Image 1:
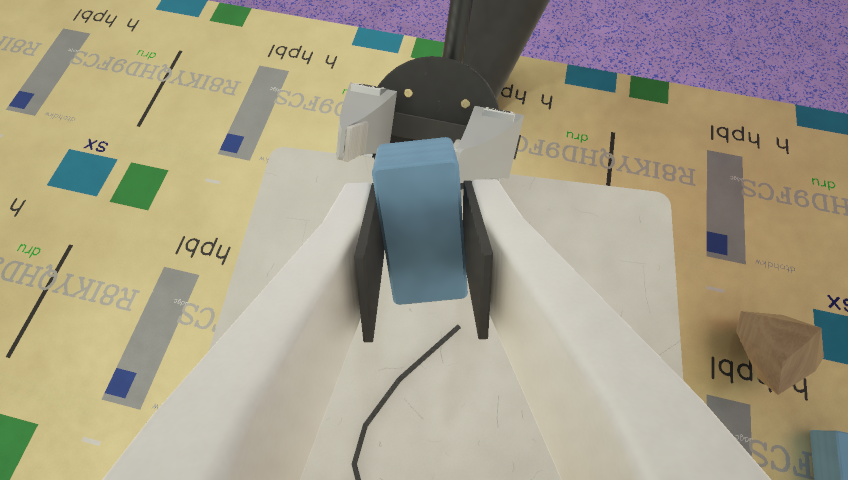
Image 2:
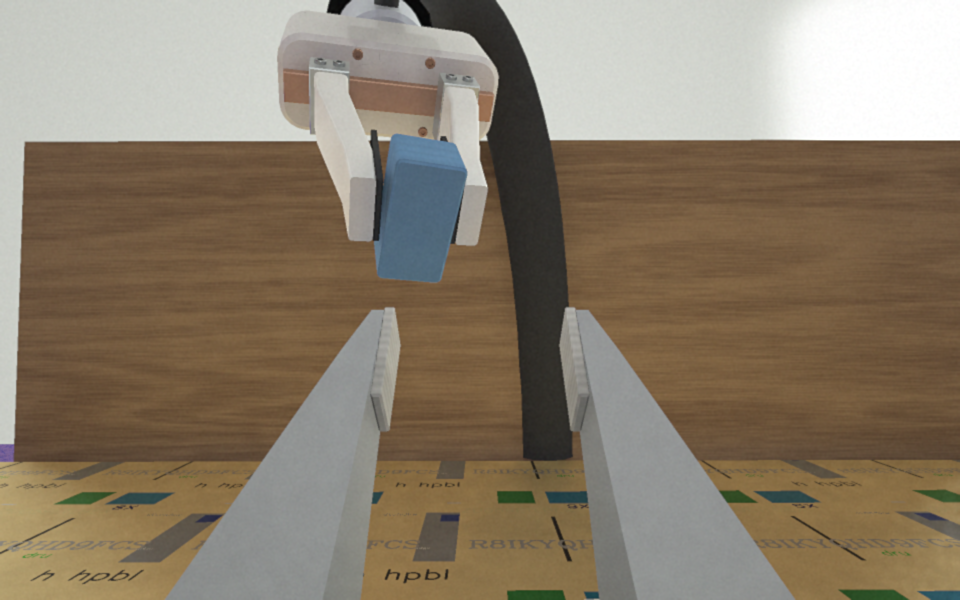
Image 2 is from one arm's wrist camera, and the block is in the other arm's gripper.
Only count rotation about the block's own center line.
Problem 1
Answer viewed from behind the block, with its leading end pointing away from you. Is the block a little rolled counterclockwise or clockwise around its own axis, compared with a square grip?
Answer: counterclockwise
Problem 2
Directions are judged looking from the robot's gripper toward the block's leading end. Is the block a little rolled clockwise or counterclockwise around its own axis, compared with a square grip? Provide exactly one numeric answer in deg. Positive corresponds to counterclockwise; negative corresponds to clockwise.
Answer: +5
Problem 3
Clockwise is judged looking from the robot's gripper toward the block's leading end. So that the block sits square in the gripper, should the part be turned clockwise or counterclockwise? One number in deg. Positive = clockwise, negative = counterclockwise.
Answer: +5
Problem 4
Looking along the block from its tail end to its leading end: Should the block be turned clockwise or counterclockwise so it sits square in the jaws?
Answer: clockwise
